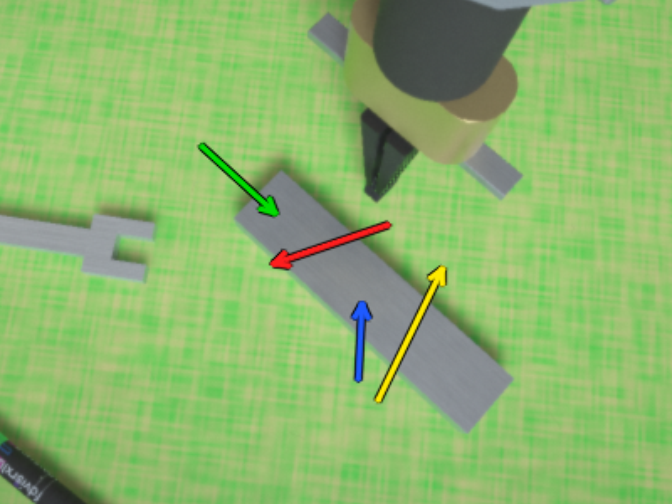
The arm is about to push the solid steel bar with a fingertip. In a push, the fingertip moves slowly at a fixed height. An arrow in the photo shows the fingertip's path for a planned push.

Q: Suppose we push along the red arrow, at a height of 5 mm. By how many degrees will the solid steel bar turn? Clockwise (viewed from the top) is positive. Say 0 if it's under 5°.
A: -28
